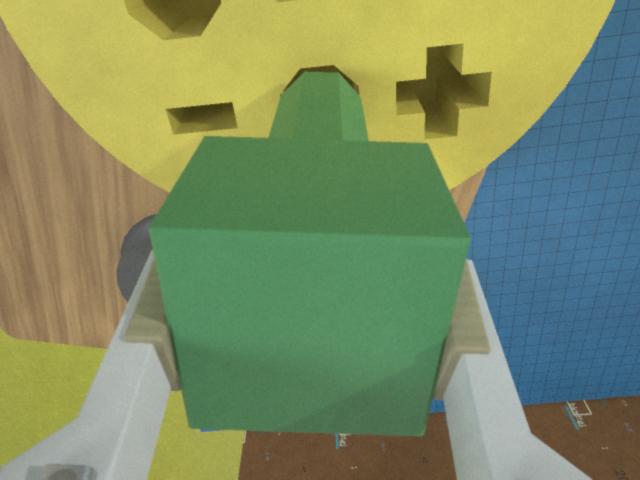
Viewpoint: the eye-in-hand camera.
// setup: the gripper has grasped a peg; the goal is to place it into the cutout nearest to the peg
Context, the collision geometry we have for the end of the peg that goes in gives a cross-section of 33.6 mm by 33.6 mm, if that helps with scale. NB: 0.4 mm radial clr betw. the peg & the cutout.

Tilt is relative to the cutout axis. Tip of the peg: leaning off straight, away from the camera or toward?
Away
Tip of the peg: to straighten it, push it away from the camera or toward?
Toward
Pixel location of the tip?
[320, 112]
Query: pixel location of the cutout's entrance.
[320, 106]
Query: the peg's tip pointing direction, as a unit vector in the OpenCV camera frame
[0.02, -0.55, 0.84]
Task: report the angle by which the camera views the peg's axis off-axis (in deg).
18.2
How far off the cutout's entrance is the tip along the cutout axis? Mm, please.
8 mm
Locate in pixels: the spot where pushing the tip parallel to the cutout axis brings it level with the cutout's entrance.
[320, 106]
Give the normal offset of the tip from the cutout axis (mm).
0
